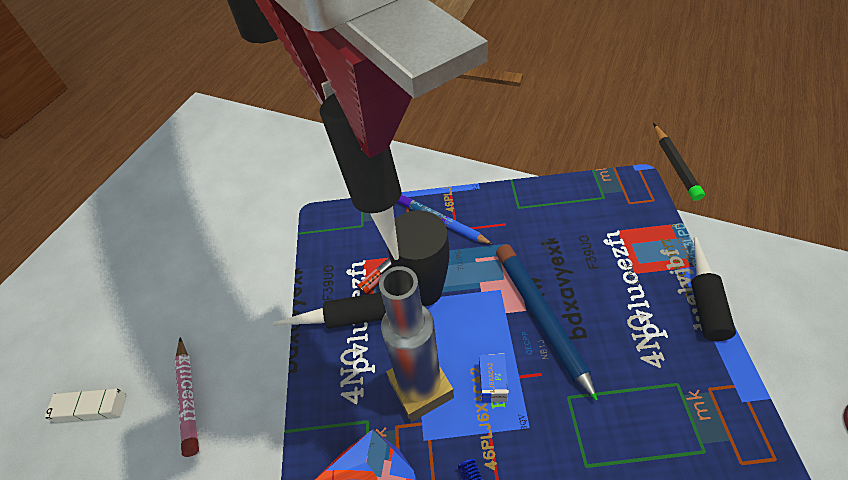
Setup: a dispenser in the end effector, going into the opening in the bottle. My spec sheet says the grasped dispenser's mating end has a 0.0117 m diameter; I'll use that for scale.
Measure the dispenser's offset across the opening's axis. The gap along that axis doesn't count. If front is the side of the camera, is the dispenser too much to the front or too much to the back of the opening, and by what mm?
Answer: Too much to the back, 5.1 mm.
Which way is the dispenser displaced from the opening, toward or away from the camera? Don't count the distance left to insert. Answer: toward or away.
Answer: away
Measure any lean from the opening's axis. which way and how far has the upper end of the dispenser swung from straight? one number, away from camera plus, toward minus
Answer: +7°
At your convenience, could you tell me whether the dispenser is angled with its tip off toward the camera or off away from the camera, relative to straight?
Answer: Toward
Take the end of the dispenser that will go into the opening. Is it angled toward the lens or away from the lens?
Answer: Toward the lens
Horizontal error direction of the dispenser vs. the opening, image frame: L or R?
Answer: R
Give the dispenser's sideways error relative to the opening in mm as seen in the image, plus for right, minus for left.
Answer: +1.5 mm
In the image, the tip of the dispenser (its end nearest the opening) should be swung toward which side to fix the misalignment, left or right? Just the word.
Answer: left
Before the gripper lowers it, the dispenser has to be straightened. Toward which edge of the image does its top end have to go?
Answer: Right
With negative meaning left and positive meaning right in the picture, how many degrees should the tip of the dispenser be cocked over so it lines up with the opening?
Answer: -4°
